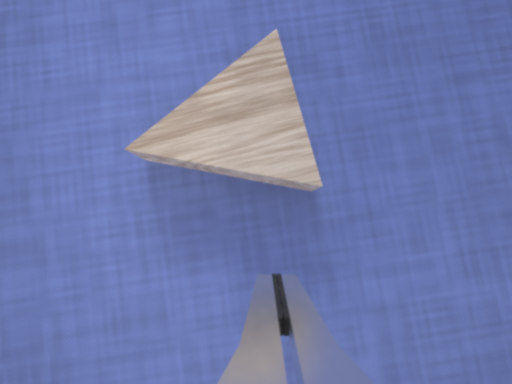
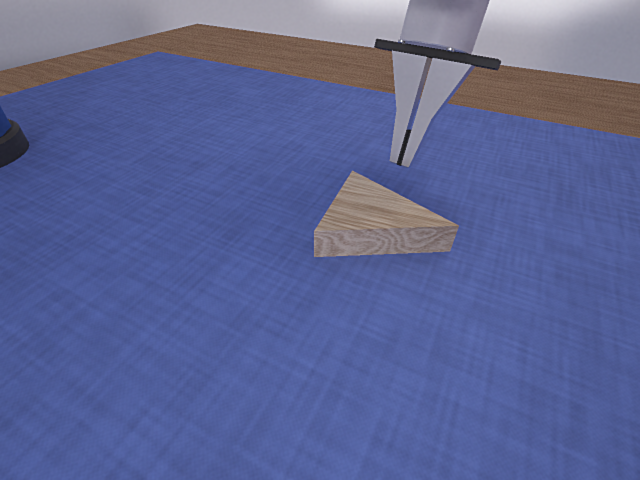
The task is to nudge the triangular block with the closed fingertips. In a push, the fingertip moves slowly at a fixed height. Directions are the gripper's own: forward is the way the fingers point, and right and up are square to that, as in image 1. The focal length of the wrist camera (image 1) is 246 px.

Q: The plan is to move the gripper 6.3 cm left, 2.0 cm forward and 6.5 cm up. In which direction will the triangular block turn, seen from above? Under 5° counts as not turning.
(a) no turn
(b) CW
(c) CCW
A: b
